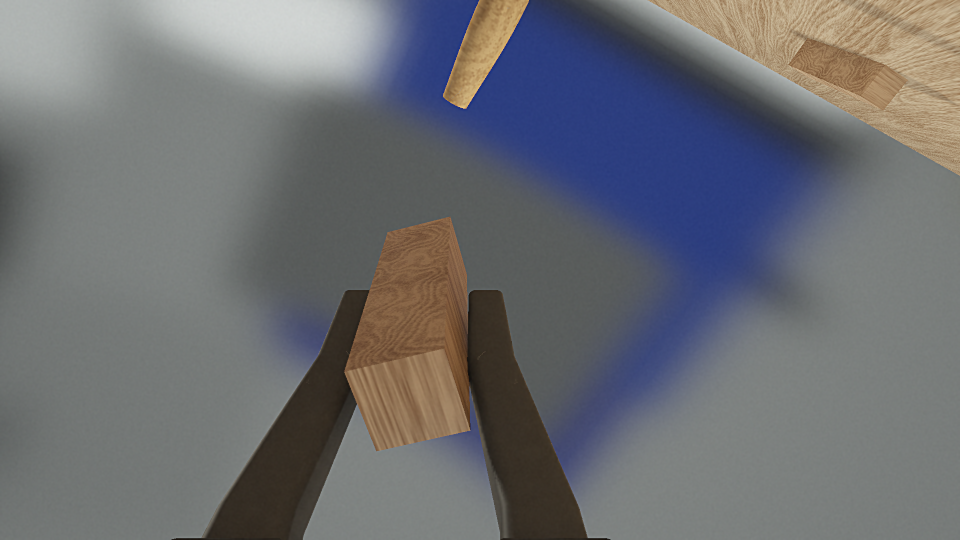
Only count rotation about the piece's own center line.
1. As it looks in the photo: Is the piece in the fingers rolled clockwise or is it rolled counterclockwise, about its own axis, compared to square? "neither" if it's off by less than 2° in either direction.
counterclockwise
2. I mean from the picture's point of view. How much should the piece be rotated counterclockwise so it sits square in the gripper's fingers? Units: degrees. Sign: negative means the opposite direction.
-14
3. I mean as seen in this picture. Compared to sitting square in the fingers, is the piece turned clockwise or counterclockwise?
counterclockwise
